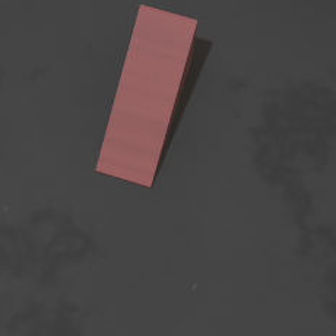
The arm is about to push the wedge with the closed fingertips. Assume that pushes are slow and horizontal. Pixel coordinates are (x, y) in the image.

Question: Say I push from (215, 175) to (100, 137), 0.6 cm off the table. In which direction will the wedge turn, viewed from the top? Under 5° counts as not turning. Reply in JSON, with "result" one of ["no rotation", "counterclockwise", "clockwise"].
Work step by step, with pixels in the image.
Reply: In the image, it goes mostly left.
The center of mass is at (151, 84). Projected to the push's height, it's at (151, 90).
The push's line passes below the center of mass.
Pushing left, below the center of mass, turns it clockwise.
Answer: {"result": "clockwise"}
